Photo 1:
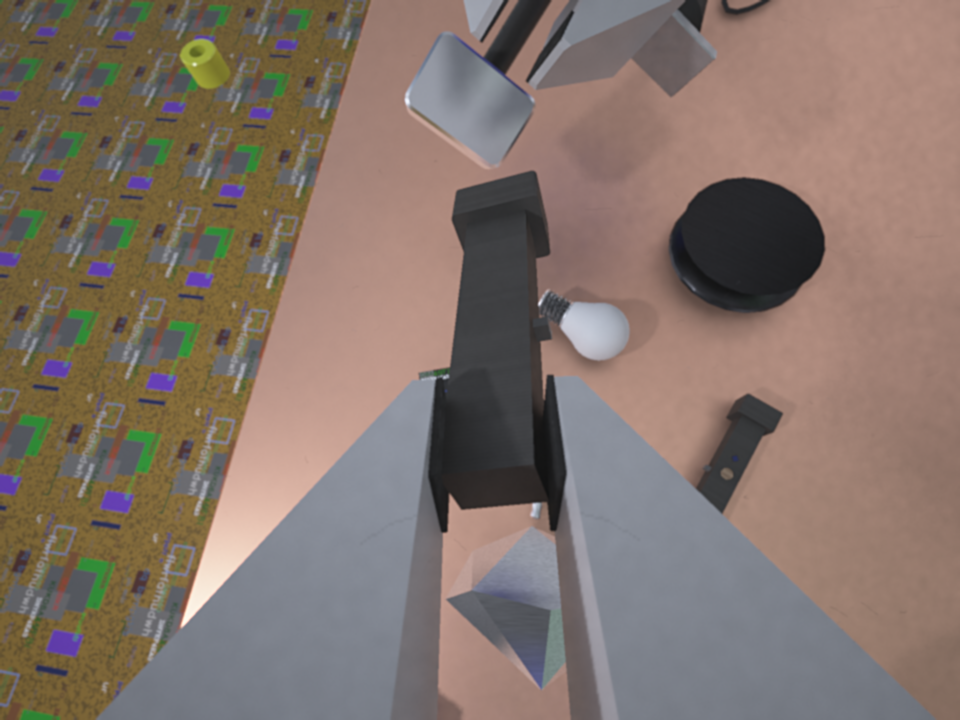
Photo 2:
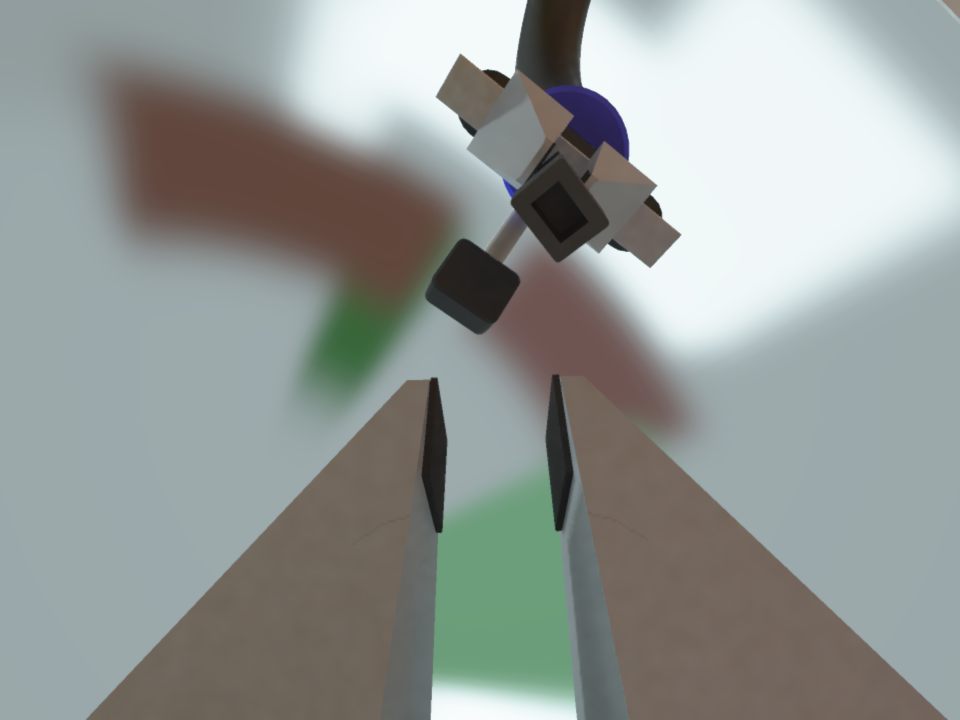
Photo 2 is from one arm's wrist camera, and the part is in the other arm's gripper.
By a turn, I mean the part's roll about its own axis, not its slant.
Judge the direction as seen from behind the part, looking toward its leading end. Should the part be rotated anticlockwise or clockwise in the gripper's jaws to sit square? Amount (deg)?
14° clockwise

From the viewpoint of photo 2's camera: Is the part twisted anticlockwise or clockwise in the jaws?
clockwise

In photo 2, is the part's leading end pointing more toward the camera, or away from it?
toward
